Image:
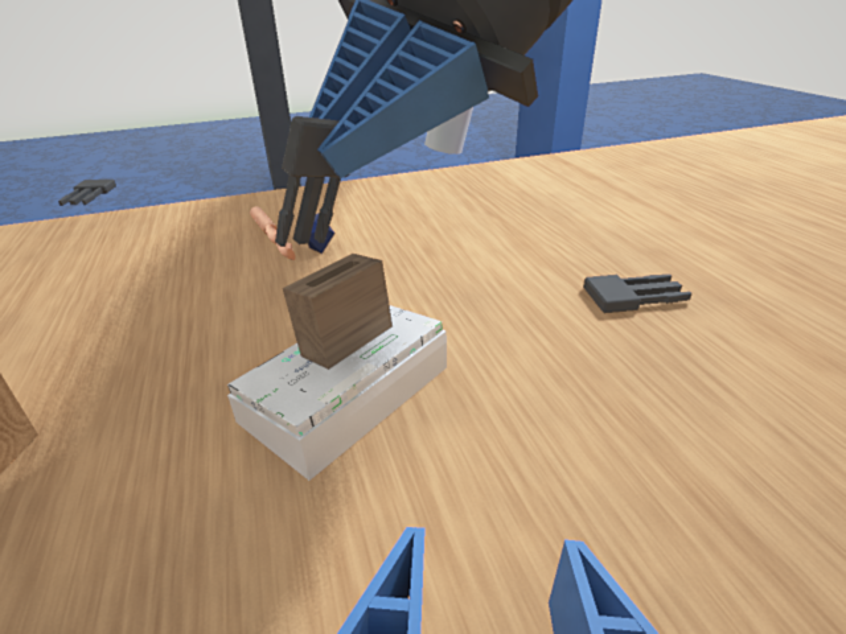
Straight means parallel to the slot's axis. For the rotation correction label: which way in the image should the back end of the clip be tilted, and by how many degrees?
Left, 24°
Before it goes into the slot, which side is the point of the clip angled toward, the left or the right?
It's angled toward the left.
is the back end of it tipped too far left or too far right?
right
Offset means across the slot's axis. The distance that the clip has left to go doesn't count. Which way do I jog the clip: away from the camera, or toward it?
toward
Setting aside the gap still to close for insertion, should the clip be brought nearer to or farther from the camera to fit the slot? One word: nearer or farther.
nearer
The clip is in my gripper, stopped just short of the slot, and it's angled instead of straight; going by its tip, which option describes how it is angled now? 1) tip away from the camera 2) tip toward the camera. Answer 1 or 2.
1
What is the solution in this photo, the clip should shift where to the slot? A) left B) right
B
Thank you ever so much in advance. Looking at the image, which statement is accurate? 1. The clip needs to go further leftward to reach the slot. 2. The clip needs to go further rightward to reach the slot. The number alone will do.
2
